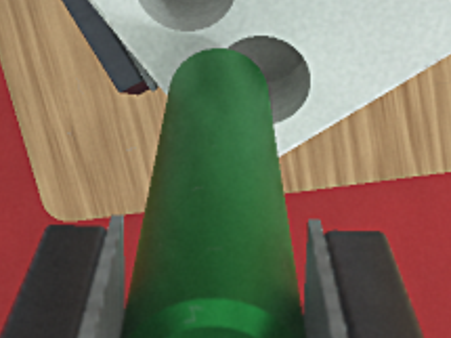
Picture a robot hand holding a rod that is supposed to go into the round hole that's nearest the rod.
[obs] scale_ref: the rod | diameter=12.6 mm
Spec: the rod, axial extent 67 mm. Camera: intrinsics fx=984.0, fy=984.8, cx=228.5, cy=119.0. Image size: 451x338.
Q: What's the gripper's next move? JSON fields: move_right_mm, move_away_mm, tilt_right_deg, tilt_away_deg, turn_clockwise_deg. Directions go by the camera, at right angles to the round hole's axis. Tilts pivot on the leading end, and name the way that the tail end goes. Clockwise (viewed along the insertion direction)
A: {"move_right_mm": 5.3, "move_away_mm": -0.6, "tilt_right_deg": -2, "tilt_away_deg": 10, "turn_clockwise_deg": 0}
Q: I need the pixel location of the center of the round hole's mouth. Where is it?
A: (261,81)
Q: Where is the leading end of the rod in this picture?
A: (218,94)
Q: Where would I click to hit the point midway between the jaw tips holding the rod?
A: (213,324)
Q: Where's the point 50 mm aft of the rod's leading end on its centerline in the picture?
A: (214,272)
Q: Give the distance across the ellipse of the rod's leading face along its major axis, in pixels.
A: 80 px
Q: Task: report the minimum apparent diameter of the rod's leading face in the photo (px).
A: 77 px
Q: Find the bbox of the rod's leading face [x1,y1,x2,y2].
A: [178, 55, 258, 132]
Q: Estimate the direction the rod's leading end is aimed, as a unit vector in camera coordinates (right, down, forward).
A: [0.00, -0.30, 0.95]
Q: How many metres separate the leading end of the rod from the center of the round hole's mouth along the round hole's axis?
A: 0.004 m
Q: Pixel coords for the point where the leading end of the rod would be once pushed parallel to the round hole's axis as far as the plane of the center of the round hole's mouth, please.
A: (220,82)
